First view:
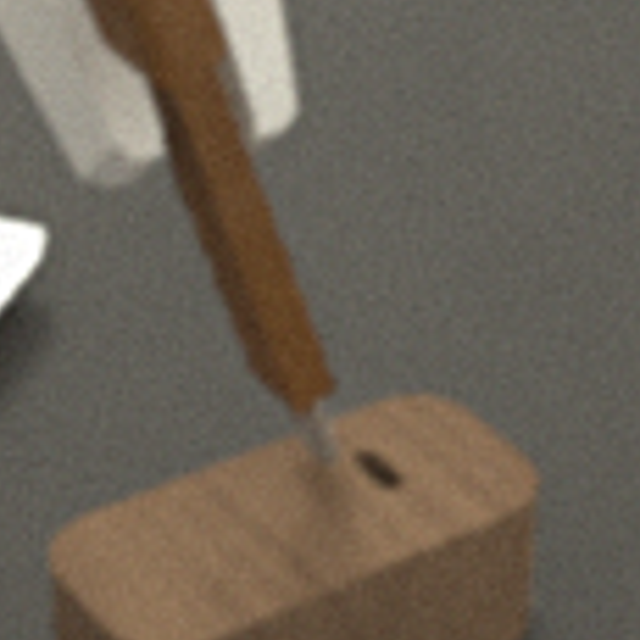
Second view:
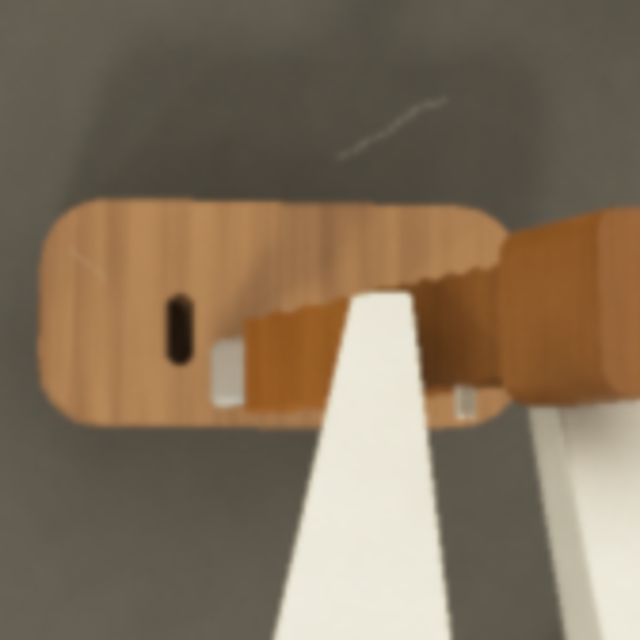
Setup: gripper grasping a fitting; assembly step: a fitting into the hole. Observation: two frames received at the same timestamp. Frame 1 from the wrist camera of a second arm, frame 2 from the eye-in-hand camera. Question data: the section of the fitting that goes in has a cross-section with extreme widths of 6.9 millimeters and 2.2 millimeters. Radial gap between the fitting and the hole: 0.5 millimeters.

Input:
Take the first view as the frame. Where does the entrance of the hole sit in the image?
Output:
[376, 469]
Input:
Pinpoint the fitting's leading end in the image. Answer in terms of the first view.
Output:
[319, 447]
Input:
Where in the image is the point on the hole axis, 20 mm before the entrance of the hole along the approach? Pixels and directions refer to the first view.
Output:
[381, 314]
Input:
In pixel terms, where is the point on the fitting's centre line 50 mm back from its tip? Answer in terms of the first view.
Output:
[191, 113]
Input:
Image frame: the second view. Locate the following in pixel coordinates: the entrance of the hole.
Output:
[180, 329]
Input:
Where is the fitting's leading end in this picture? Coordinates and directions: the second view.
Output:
[219, 374]
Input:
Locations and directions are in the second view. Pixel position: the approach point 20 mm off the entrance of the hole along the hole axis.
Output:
[196, 315]
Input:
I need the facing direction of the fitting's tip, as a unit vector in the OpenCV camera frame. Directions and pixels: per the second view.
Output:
[-0.44, 0.18, 0.88]
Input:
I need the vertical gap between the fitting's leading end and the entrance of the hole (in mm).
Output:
1.6 mm
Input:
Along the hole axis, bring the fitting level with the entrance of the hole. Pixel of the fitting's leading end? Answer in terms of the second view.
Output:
[218, 374]
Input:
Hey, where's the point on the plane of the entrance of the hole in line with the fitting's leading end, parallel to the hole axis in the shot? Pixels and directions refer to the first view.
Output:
[319, 459]
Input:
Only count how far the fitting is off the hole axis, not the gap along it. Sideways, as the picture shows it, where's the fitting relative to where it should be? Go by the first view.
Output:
Too far left
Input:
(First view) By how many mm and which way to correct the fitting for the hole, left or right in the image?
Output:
6.2 mm right
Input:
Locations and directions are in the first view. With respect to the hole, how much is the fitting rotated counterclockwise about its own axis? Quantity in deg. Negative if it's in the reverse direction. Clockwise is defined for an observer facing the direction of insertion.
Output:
0
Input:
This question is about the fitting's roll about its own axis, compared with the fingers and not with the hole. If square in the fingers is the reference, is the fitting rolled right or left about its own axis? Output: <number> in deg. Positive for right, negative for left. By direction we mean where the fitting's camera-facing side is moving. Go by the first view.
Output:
+1
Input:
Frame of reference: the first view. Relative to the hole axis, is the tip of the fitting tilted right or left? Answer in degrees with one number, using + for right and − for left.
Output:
+15
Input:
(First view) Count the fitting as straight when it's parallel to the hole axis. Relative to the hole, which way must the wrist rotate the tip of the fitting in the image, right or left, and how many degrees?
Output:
Left, 15 degrees
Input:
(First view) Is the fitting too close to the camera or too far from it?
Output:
Too far
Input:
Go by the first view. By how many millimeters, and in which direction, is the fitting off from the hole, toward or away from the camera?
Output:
1.5 mm away from the camera
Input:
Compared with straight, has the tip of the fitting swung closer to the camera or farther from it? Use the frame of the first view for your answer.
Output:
farther
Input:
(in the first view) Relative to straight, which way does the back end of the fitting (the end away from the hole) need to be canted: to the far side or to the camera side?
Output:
Far side
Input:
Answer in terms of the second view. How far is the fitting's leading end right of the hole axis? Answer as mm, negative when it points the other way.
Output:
+4.1
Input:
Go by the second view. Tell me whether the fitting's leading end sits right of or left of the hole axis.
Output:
Right
